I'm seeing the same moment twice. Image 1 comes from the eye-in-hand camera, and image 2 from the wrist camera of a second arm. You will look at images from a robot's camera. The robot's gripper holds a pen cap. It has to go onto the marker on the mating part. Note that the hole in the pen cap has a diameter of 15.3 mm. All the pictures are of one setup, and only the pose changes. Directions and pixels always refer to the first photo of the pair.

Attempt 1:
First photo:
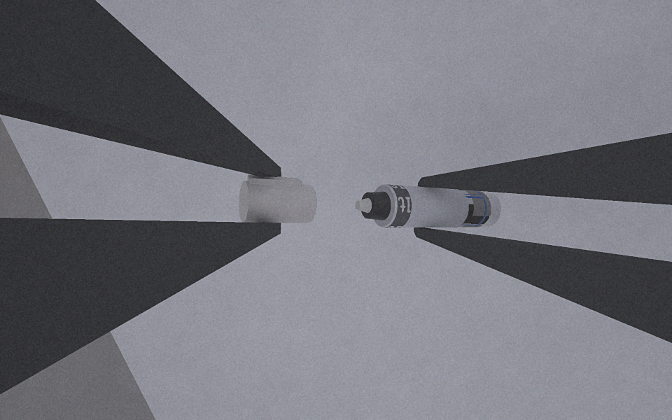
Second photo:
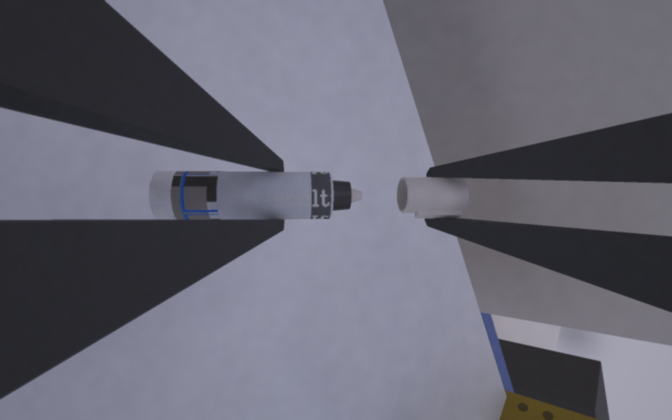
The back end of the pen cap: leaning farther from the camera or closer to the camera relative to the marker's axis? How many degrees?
0°

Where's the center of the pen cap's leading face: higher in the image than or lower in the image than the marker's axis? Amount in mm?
0 mm

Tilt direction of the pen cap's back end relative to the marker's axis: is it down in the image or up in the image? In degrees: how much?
0°

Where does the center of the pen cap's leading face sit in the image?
(309, 204)

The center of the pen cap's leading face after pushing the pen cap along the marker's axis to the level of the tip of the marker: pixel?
(349, 205)

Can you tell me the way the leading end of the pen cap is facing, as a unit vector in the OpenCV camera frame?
[0.89, 0.03, 0.46]

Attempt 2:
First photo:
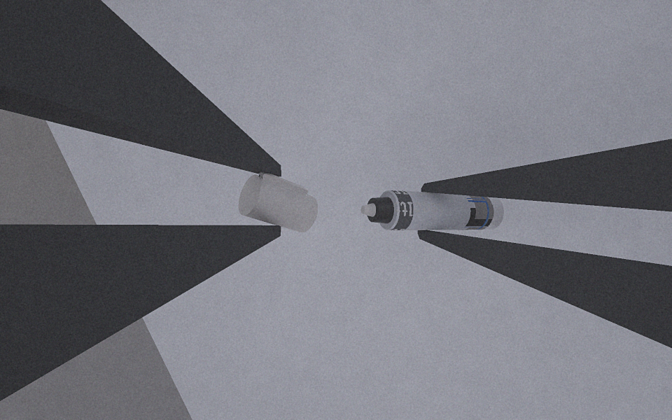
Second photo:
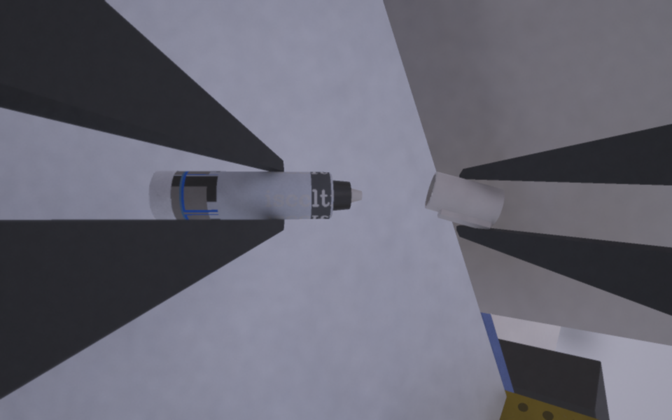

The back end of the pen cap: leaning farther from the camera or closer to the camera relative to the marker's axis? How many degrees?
Closer, 16°

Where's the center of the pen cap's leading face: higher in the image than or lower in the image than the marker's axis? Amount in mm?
Lower, 3 mm

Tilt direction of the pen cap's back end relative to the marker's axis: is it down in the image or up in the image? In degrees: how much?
Up, 15°

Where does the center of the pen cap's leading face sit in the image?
(306, 214)

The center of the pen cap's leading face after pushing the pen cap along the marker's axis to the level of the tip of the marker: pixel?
(366, 215)

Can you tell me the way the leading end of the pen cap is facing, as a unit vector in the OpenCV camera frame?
[0.74, 0.28, 0.62]

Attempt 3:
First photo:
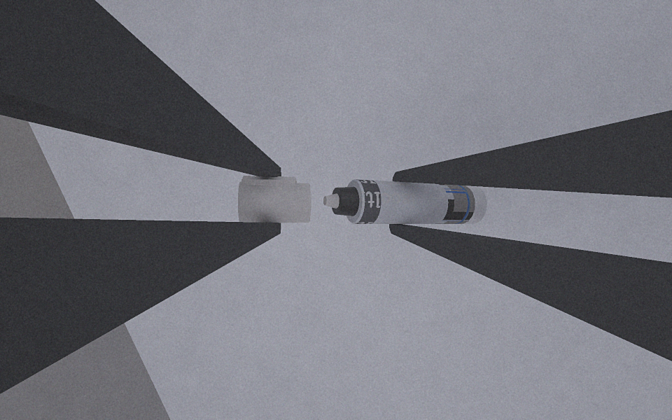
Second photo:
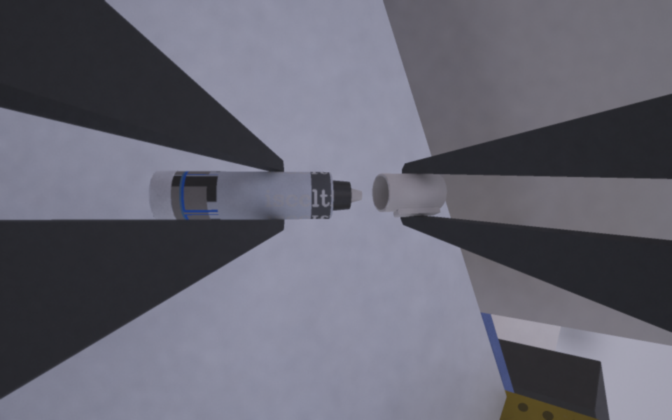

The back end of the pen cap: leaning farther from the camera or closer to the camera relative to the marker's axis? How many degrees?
Farther, 13°

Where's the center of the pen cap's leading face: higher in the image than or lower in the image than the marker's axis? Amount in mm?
Lower, 1 mm

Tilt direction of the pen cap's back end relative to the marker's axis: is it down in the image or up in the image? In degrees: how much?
Down, 1°

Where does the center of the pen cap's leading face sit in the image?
(309, 202)

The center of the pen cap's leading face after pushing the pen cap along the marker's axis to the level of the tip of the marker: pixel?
(326, 203)

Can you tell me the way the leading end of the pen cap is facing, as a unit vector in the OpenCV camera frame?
[0.99, 0.01, 0.17]

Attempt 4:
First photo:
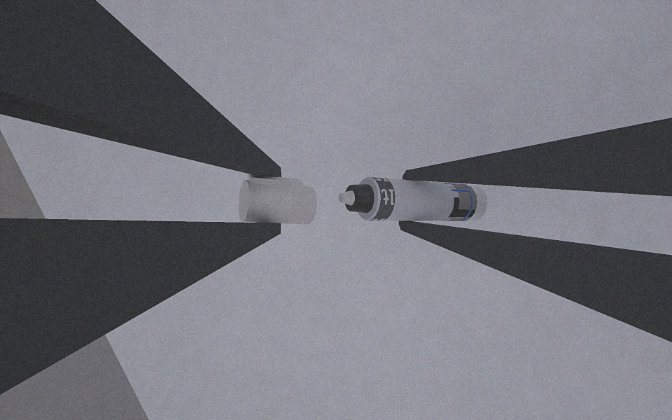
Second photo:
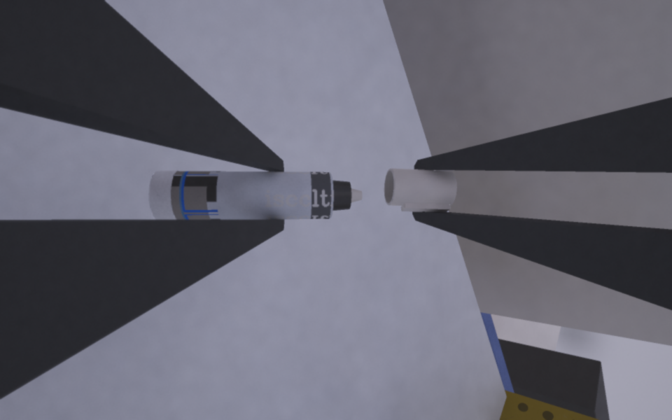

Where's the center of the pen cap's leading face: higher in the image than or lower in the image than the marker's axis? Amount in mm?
Lower, 4 mm

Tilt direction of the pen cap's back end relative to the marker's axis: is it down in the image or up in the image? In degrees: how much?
Up, 2°

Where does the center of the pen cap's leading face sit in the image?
(309, 205)

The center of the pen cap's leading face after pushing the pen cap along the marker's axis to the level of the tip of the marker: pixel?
(336, 206)

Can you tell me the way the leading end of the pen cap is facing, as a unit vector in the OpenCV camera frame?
[0.88, 0.06, 0.47]

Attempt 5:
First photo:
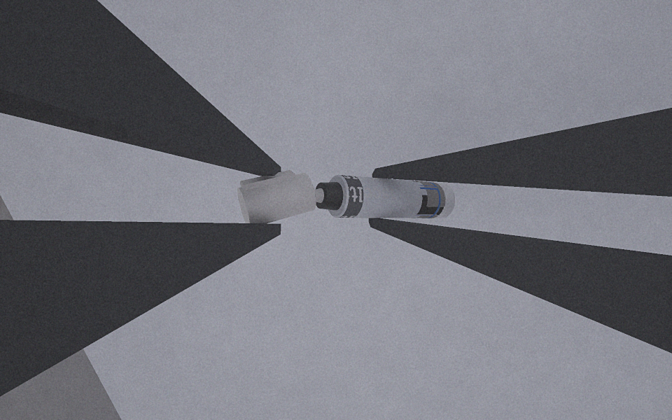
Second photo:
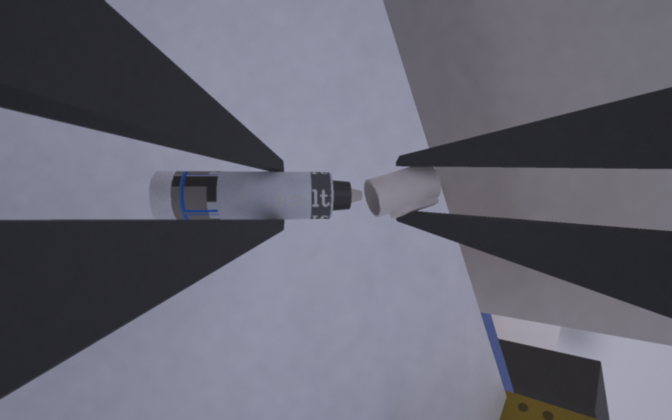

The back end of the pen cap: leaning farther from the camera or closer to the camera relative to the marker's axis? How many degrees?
Farther, 7°

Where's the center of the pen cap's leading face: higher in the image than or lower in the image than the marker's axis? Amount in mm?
Higher, 2 mm

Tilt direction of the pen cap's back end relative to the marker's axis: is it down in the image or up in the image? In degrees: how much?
Down, 16°

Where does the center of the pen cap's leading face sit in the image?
(308, 191)

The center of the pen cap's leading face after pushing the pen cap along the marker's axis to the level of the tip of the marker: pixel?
(315, 191)

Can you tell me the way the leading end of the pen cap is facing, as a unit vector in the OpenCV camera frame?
[0.89, -0.26, 0.38]
